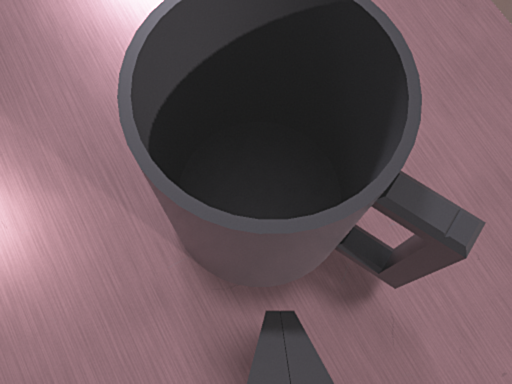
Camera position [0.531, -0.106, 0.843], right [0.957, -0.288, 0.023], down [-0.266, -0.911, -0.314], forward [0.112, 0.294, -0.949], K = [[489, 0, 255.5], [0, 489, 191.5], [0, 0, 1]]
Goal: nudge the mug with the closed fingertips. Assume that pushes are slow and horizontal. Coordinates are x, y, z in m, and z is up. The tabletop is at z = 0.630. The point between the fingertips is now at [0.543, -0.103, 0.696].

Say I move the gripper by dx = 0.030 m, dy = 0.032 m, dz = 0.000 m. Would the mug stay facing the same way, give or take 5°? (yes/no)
no
